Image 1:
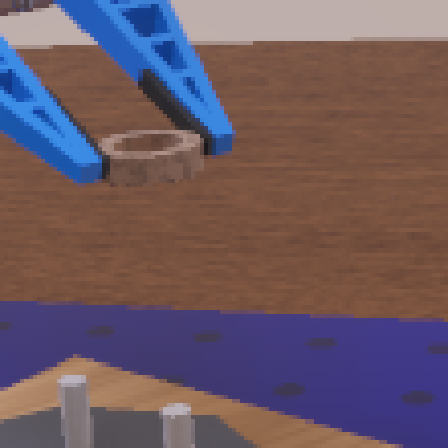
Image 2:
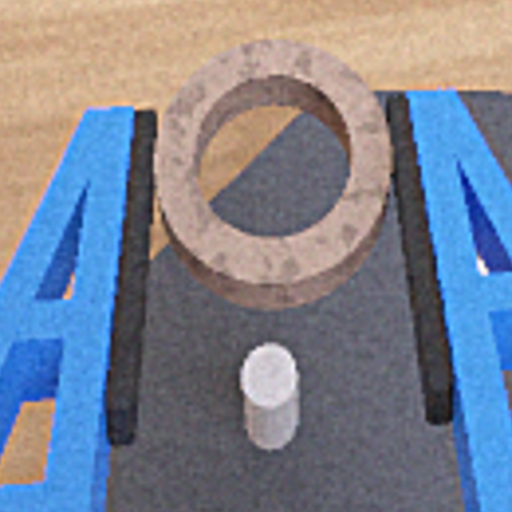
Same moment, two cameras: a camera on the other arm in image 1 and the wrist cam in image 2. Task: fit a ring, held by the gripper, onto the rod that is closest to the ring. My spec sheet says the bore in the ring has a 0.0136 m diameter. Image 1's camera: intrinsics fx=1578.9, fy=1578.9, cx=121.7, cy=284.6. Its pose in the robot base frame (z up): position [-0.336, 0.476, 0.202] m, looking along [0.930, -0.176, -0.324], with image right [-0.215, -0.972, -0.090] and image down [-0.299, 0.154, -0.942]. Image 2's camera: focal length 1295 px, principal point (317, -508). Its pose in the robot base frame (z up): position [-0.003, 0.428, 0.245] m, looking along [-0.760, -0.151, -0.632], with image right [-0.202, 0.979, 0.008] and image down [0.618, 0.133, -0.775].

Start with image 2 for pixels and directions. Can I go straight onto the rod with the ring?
Yes. It's lined up and straight, so push it straight on.
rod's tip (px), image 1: (176, 410)
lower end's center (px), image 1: (149, 172)
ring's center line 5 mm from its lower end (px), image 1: (147, 146)
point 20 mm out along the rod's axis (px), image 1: (168, 317)
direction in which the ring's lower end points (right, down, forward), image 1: [0.09, 0.94, 0.32]
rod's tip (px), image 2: (269, 375)
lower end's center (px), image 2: (274, 182)
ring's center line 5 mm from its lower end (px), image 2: (273, 156)
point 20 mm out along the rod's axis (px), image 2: (266, 308)
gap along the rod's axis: 49.8 mm
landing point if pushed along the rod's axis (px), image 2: (280, 375)
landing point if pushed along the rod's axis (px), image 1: (170, 411)
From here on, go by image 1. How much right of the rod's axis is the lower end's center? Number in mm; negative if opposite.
-1.1
